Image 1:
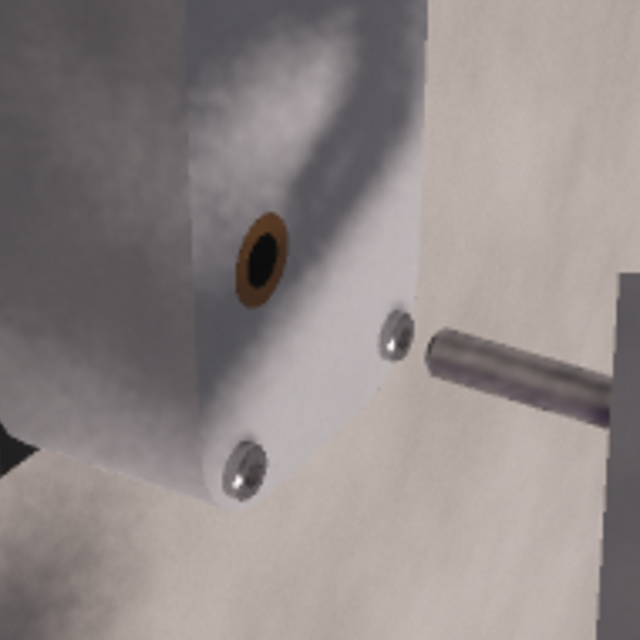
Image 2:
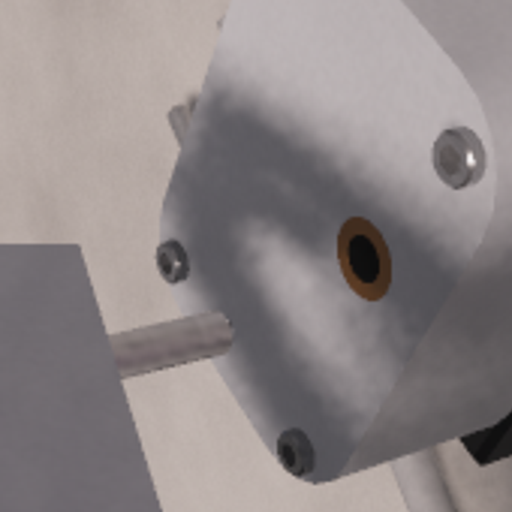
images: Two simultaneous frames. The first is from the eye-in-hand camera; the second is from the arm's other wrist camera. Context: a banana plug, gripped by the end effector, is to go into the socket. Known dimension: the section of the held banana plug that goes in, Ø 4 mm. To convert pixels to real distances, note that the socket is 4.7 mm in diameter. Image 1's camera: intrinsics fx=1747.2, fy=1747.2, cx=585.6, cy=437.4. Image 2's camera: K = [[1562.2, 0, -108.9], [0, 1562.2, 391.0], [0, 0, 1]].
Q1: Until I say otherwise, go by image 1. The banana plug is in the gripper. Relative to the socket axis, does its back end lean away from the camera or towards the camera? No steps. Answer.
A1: Away

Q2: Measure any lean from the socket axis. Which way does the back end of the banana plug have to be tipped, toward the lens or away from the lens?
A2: Toward the lens

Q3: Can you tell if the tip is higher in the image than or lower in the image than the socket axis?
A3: Lower

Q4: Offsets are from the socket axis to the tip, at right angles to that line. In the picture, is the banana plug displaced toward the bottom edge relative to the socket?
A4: Yes

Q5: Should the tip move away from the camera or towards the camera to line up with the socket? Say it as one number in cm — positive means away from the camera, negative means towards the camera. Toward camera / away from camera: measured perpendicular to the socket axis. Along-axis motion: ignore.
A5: 0.25

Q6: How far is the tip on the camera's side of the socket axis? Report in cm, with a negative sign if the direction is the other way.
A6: 0.25
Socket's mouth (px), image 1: (261, 260)
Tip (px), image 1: (432, 350)
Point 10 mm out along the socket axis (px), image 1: (370, 291)
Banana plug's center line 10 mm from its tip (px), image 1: (552, 385)
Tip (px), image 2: (225, 330)
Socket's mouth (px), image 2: (363, 258)
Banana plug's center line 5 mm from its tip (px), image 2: (174, 342)
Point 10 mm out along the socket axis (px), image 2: (272, 286)
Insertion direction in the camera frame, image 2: [0.92, -0.27, 0.29]
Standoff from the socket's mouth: 1.75 cm
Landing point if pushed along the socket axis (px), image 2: (391, 280)
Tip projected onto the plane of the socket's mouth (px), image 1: (237, 293)
